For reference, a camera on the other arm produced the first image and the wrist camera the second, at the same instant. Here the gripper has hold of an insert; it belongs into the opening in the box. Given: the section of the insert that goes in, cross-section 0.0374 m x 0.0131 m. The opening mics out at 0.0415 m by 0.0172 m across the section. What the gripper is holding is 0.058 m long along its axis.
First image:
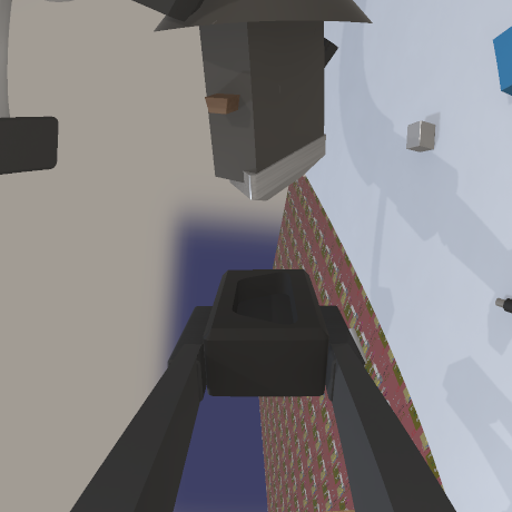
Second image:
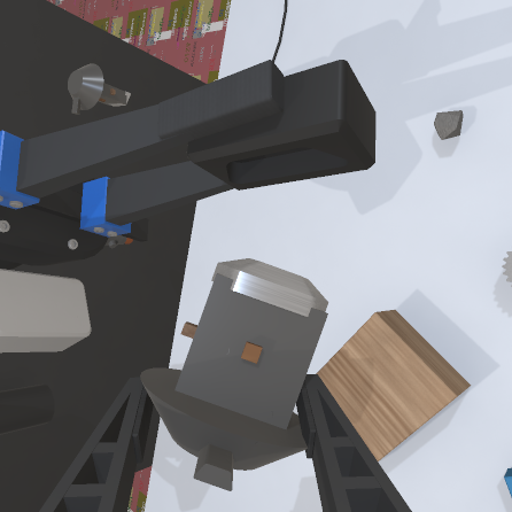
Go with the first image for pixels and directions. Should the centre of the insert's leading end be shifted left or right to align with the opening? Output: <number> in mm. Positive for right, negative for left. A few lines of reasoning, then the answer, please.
Tip at (275, 184), opening at (264, 294)
Gap along the axis ≈ 31.7 mm
Pushed straight in, it lands at (276, 293)
Its miss has a component of 12.1 px right
Scale that way ≈ 3.4 px/mm
Offset = 12.1 / 3.4 = 3.6 mm
Final answer: -3.6
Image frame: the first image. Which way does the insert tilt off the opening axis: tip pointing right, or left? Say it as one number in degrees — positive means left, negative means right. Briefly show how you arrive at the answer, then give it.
Tip at (275, 184)
30 mm back along its center line: (271, 75)
If it were straight, that would be at (272, 76)
The difference has a component of 1.7 px left
At about 3.94 px/mm, that's 1.7 / 3.94 = 0.4 mm
Its rear end leans asin(0.4 / 30) = 1° that way, so its tip points right
Final answer: -1
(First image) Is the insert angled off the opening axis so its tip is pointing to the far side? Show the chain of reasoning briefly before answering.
If it were straight, the insert would be seen about 85° from end-on
It's seen about 66° from end-on
Its rear end leans 85 - 66 = 19° to the near side, so its tip points to the far side
Final answer: yes
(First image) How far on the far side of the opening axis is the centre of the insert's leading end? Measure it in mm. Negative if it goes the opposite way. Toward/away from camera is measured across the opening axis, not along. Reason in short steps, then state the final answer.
The first image: tip at (275, 184), opening at (264, 294)
The second image: tip at (279, 268), opening at (277, 165)
Let g be the gap along the axis, d the offset away from the first image's camera, and s the offset to the right in the first image
s ≈ 3.6 mm
In the first image it looks 29.8 mm out along the axis: 0.93 g + 0.36 d - 0.01 s = 29.8
In the second image it looks 2.2 mm across the axis (right is positive): 0.89 d + 0.46 s = 2.2
Solving: g = 31.8 mm, d = 0.6 mm
Final answer: 0.6
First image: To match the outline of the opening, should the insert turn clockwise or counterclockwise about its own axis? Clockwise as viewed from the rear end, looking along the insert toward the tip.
counterclockwise
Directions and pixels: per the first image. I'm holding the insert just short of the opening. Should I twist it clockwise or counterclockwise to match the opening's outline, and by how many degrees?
Counterclockwise, 34 degrees.
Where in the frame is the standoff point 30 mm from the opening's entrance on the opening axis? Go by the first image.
(262, 191)
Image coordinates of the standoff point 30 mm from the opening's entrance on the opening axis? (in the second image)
(272, 261)
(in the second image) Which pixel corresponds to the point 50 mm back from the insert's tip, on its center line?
(224, 422)
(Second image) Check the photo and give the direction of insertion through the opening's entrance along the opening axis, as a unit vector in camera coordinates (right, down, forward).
[0.05, -0.99, 0.15]
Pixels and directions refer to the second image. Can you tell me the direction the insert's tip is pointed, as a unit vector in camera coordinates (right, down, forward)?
[0.34, -0.94, -0.02]
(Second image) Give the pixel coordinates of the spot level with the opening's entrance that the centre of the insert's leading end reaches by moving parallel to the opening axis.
(284, 169)
